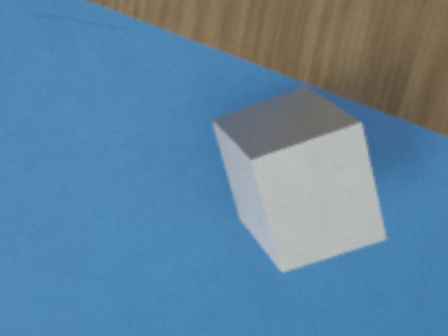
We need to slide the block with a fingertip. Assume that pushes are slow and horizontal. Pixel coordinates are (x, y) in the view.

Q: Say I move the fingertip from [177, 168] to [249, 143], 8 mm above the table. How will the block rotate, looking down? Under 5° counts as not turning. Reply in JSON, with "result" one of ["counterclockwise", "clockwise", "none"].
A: {"result": "clockwise"}
